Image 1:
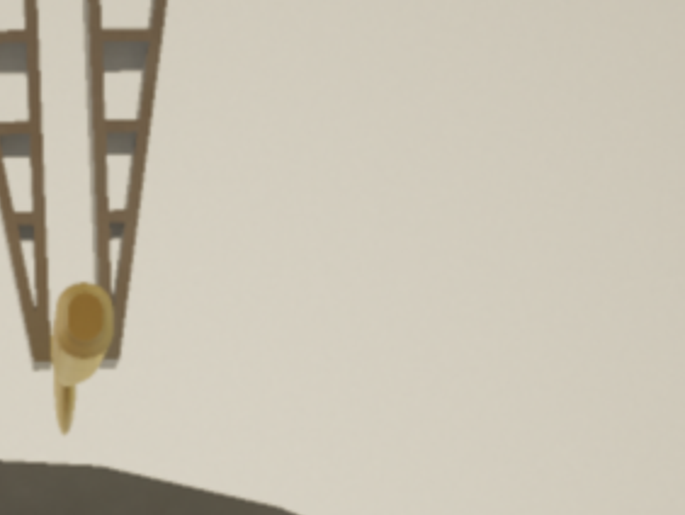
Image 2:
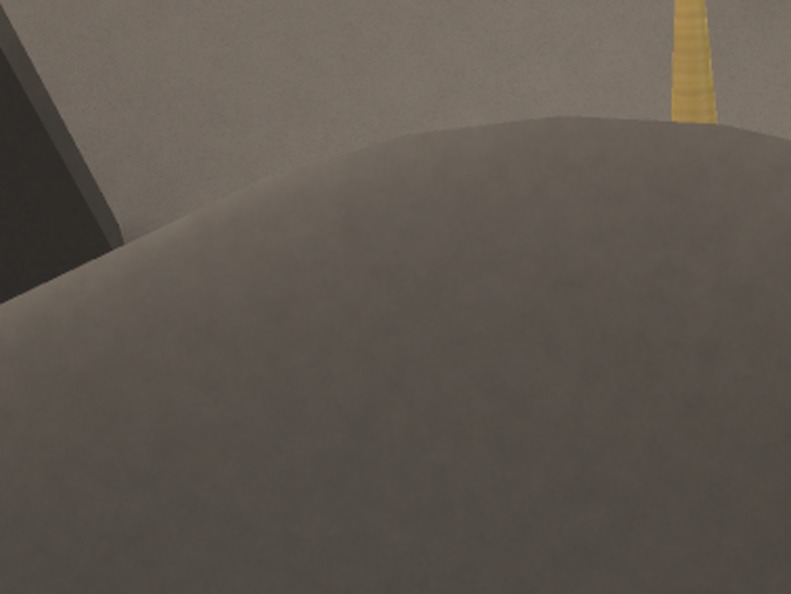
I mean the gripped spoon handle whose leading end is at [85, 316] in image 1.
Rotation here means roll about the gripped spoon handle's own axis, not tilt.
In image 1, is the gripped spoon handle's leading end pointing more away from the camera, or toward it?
toward

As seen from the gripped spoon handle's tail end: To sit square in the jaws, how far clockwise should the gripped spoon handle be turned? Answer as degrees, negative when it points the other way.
2

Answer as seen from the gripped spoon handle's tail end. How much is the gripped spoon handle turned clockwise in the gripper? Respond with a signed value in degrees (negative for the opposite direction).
-2
